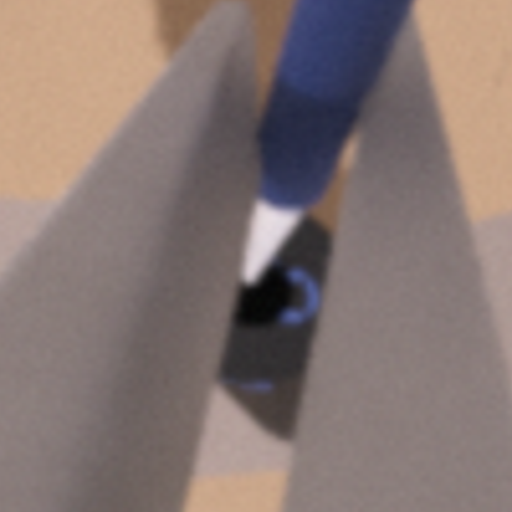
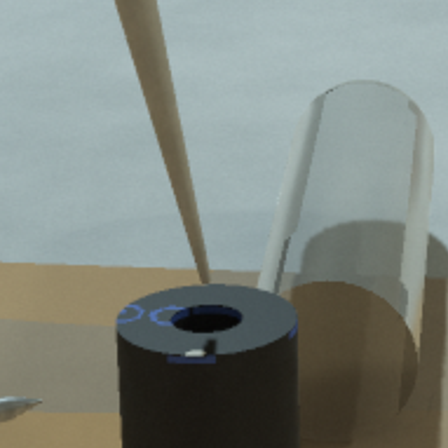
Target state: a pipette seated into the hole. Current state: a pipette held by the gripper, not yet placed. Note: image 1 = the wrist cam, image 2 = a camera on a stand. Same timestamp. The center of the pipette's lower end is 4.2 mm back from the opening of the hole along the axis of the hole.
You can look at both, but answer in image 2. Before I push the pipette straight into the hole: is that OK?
No. Tilt the pipette's rear end 11.3° to the right and 2.2° toward the viewer, pivoting on its tip. Then push it straight in.
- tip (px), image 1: (248, 276)
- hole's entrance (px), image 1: (256, 290)
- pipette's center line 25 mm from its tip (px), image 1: (269, 221)
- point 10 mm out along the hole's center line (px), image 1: (242, 270)
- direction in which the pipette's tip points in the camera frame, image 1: [-0.07, 0.25, 0.96]
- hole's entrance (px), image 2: (206, 318)
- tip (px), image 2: (206, 281)
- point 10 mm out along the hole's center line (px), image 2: (203, 225)
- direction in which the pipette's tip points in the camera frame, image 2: [0.19, 0.93, 0.31]
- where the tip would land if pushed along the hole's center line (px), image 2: (208, 321)
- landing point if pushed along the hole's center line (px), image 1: (254, 284)
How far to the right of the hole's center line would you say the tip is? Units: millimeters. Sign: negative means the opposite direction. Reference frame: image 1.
-0.2
